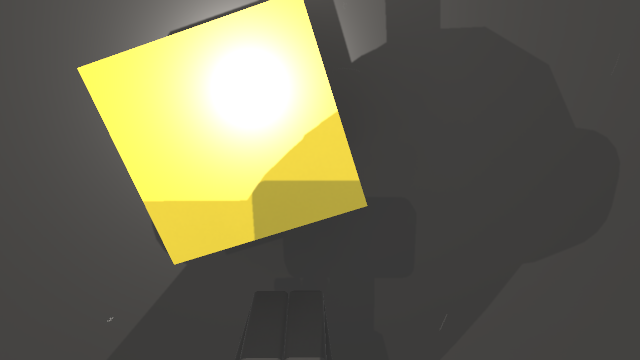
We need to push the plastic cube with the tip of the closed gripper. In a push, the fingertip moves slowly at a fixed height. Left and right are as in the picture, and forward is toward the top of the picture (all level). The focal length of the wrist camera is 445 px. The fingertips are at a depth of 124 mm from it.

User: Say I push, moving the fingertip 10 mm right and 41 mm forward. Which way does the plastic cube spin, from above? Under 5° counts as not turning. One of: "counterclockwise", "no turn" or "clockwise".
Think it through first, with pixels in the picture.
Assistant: The push goes from [289, 316] to [326, 178].
In the picture, it goes mostly up.
The center of mass is at [246, 118]. Projected to the push's height, it's at [239, 129].
The push's line passes right of the center of mass.
Pushing up, right of the center of mass, turns it counterclockwise.
Answer: counterclockwise
